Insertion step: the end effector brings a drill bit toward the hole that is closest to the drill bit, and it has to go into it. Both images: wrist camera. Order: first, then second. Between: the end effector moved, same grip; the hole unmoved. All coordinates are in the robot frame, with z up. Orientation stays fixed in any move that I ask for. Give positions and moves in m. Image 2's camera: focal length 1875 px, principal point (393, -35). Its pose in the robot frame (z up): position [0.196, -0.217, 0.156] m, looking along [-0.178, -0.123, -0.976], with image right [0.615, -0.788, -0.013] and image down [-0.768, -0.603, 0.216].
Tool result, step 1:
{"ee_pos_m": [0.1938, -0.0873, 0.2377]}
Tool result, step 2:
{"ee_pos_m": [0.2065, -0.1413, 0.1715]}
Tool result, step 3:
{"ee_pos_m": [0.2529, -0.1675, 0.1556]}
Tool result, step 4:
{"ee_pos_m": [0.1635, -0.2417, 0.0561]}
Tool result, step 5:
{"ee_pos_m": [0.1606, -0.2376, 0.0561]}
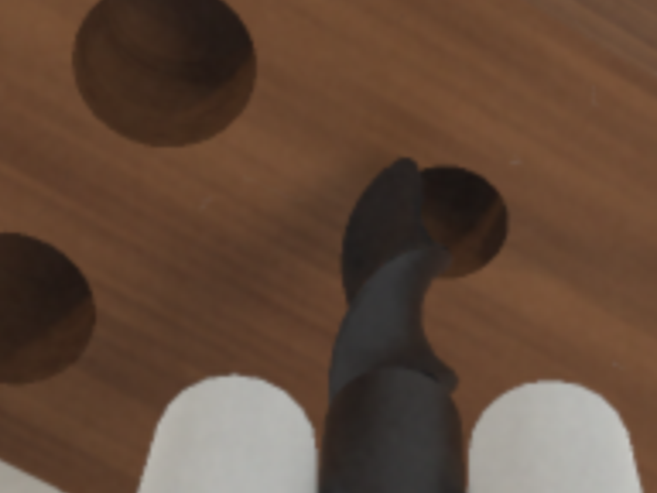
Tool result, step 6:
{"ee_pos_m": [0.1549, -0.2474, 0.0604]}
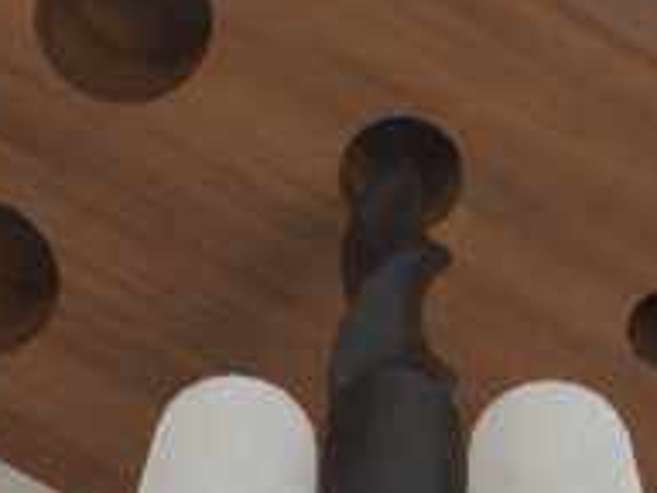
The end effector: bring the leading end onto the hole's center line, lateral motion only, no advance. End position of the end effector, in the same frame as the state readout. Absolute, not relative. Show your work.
Now at [0.1549, -0.2474, 0.0604]
Move by [0.0001, -0.0002, 0.0000]
x: 0.1549 + 0.0001 = 0.1550
y: -0.2474 - 0.0002 = -0.2476
z: 0.0604 + 0.0000 = 0.0604
=> [0.1550, -0.2476, 0.0604]
